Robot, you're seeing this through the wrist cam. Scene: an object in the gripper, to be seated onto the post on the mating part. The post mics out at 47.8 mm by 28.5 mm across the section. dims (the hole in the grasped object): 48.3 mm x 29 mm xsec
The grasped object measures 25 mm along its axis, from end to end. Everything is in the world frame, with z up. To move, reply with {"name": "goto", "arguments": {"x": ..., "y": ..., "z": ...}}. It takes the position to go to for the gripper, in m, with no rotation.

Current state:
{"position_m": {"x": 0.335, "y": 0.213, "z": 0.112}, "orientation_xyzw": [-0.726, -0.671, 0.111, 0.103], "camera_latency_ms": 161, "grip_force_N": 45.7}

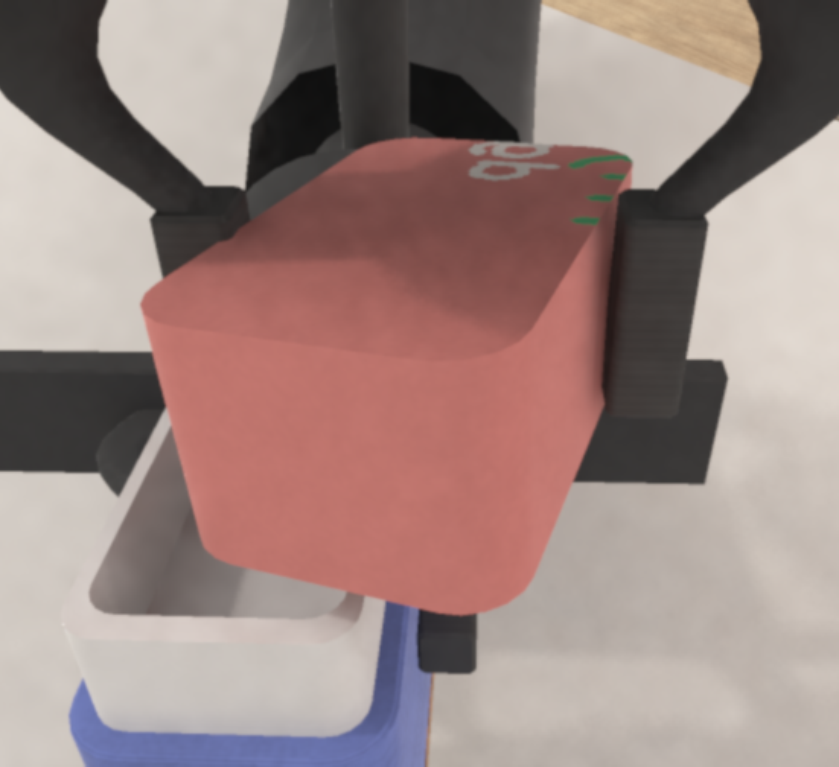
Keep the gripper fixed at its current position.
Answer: {"name": "goto", "arguments": {"x": 0.335, "y": 0.213, "z": 0.112}}
